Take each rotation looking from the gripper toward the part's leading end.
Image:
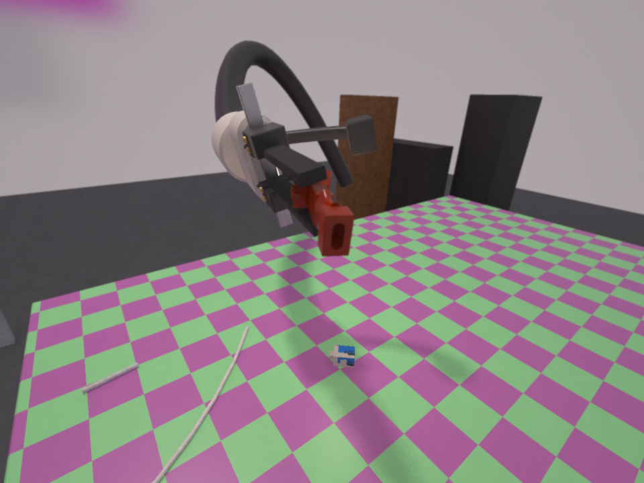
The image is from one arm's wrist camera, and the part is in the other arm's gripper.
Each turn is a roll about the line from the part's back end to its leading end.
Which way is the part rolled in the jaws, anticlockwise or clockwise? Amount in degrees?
anticlockwise, 17°
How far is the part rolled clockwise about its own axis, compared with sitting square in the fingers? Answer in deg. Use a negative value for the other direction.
-17
